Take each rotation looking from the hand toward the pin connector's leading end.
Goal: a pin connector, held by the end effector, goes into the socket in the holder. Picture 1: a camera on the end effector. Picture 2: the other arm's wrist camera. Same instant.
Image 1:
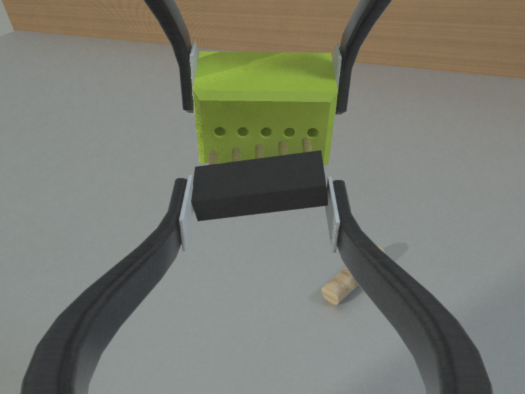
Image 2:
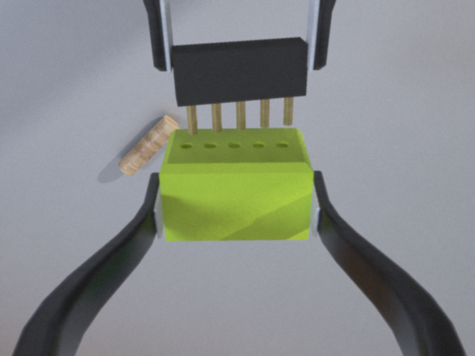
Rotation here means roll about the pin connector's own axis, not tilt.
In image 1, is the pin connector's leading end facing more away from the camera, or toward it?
Away
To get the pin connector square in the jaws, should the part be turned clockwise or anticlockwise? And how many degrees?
Clockwise, 10 deg
